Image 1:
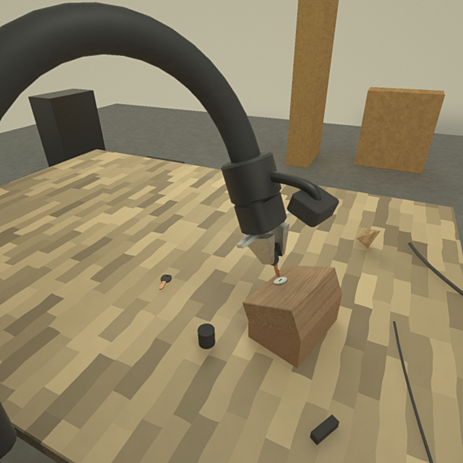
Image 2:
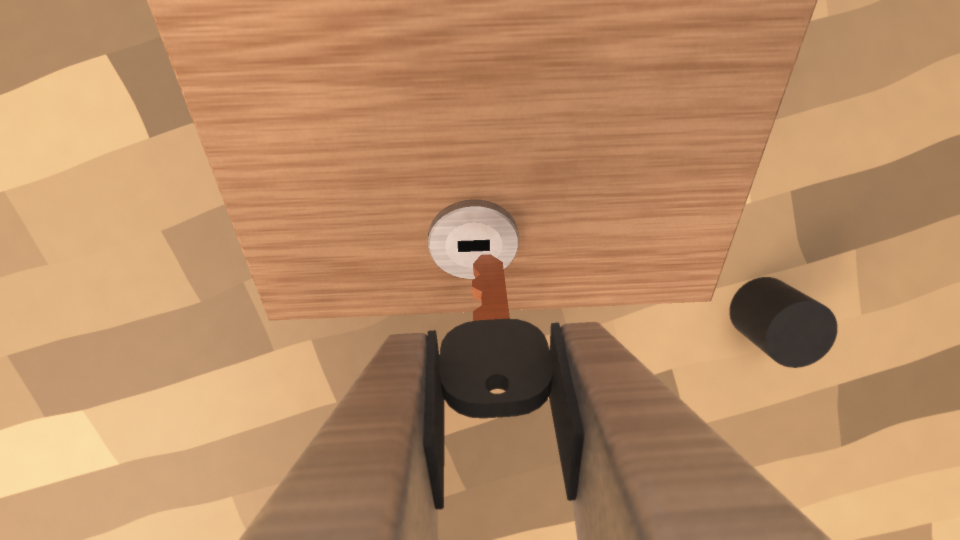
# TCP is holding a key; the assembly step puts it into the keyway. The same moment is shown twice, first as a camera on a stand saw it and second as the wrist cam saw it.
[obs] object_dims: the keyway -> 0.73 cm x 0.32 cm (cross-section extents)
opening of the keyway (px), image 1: (280, 280)
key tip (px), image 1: (278, 277)
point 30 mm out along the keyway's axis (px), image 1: (274, 261)
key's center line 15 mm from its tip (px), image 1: (276, 267)
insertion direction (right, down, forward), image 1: [0.31, 0.92, 0.25]
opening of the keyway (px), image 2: (473, 245)
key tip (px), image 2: (485, 259)
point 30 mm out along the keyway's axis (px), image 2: (479, 346)
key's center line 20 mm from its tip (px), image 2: (491, 325)
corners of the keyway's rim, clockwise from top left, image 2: (457, 240), (490, 239), (490, 250), (457, 252)
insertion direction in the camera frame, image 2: [-0.04, -0.65, 0.76]
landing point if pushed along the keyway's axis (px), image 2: (484, 240)
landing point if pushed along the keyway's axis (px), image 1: (280, 281)

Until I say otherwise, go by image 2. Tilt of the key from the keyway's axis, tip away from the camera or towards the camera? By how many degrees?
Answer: 2.0° away

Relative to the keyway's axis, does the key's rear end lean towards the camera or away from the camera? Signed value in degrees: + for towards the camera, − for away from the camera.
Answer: 2.0

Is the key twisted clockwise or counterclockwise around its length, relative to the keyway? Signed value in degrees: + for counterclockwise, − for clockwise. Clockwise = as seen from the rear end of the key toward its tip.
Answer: 1.4

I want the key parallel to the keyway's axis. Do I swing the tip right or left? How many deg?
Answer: 0.2° right

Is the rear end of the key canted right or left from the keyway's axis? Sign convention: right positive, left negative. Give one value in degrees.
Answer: 0.2

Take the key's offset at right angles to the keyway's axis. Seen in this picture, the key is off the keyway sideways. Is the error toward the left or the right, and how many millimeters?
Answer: Toward the right, 2.4 mm

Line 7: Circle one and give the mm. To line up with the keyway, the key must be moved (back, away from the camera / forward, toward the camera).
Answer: Back, away from the camera, 1.2 mm
